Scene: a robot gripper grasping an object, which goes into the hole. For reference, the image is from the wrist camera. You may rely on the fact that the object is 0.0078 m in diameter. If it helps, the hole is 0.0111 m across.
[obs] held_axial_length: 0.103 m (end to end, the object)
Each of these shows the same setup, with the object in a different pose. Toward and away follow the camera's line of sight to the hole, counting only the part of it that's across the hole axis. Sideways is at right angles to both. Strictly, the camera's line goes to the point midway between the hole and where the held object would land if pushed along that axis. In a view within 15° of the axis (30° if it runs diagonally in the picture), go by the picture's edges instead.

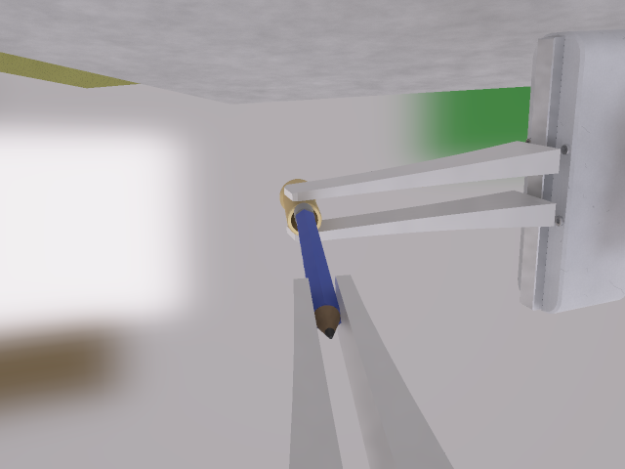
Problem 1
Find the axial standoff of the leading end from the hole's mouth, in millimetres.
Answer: 1.0 mm

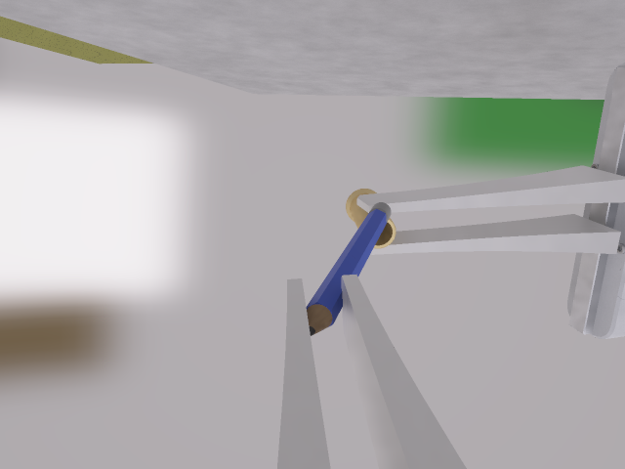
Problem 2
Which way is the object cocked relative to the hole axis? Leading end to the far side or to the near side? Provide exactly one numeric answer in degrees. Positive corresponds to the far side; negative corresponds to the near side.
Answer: 12
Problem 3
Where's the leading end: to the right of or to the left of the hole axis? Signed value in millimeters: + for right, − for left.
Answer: 5.4
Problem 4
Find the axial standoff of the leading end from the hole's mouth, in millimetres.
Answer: 2.9 mm

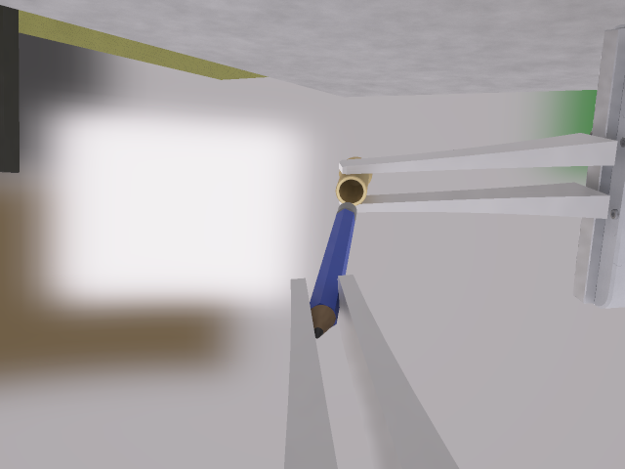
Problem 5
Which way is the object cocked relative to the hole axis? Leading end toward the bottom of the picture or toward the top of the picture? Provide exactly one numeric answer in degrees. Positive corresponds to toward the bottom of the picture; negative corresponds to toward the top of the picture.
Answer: 0
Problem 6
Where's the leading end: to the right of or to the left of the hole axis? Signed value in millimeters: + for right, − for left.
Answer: 0.3
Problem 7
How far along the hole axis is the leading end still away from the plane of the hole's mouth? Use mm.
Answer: Can't tell exactly when looking along the axis: about 19 to 45 mm. A side view would help.

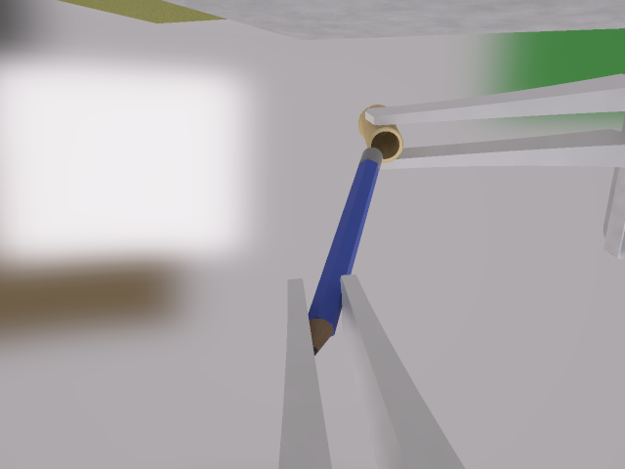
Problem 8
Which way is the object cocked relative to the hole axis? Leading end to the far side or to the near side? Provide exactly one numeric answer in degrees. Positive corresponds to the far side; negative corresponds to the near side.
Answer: -7
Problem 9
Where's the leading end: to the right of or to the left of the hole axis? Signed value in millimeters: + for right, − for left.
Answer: -5.8
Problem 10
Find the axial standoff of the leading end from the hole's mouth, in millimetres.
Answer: 8.9 mm

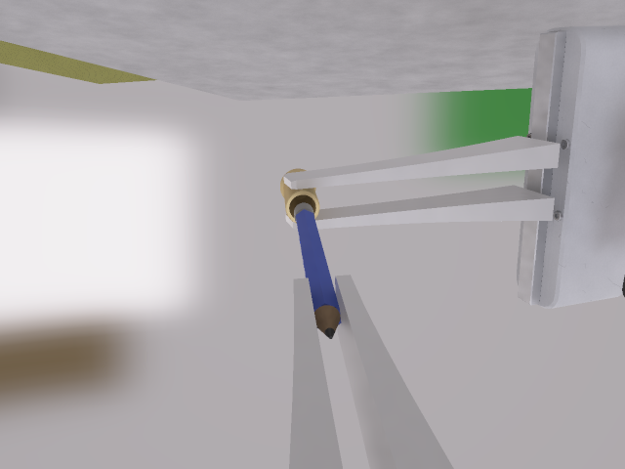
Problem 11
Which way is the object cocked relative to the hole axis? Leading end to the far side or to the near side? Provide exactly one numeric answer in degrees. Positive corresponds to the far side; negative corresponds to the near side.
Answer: 0
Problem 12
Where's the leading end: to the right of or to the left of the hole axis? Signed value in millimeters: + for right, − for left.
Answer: 0.0
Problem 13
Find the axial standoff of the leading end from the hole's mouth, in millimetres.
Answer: 5.4 mm

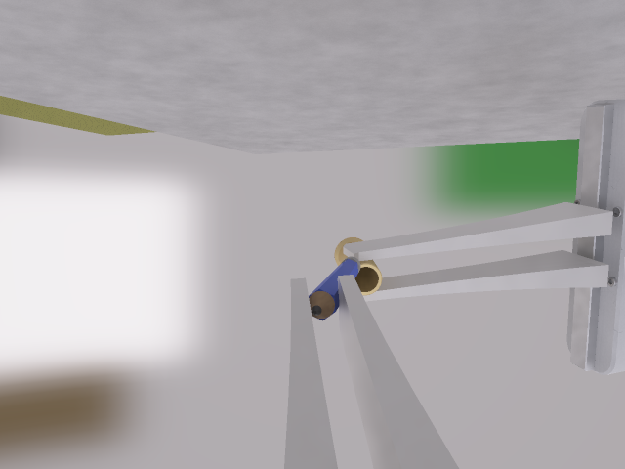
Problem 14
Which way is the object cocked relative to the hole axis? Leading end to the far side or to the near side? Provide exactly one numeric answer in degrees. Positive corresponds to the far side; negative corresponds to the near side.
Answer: 16
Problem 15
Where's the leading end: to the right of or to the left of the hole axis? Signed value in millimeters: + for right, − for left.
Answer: -2.5
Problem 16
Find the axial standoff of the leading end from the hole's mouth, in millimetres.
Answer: 1.0 mm
